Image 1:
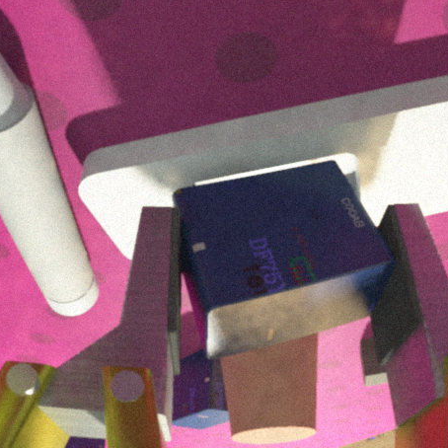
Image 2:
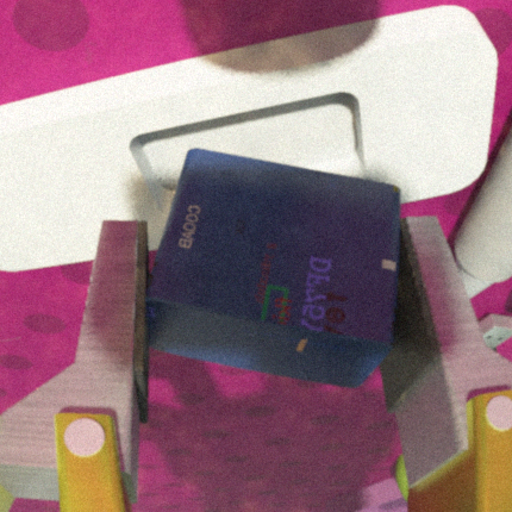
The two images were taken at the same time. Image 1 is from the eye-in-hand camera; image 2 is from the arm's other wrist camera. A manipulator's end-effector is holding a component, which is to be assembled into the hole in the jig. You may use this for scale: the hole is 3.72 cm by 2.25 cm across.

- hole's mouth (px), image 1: (277, 200)
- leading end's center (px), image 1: (254, 206)
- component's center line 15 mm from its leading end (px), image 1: (279, 263)
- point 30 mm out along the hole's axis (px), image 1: (291, 326)
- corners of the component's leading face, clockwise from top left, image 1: (170, 188), (337, 156), (322, 220), (175, 252)
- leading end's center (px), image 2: (287, 200)
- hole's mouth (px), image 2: (252, 160)
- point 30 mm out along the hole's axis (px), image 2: (270, 323)
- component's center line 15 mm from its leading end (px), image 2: (273, 279)
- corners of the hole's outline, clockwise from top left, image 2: (123, 137), (357, 87), (366, 181), (164, 220)
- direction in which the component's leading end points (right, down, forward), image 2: [0.25, -0.76, 0.60]
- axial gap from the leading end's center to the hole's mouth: 4.9 mm
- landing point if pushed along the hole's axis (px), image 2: (283, 178)
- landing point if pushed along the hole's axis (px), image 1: (253, 188)
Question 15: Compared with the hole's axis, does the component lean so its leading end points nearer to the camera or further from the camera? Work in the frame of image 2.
nearer
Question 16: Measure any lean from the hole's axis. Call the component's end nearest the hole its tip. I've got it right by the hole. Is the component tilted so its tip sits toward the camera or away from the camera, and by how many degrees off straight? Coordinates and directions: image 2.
Tip toward the camera, 2°
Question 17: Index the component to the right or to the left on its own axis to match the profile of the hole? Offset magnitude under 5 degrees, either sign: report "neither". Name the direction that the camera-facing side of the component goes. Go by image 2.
left
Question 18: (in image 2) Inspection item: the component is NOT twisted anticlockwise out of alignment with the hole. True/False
True
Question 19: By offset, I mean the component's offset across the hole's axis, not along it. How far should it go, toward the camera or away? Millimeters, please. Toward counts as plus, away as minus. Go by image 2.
+5.7 mm
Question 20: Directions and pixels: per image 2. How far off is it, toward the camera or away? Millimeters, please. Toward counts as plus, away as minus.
-5.7 mm
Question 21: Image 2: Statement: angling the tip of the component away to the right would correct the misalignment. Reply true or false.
false
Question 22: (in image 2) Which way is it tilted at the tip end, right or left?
right
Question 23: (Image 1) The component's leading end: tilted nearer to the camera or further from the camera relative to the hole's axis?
further
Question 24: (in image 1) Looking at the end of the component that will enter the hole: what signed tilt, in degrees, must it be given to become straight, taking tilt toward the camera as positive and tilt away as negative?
2°
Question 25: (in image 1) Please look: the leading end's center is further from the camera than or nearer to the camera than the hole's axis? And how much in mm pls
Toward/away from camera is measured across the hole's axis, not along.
5.4 mm nearer
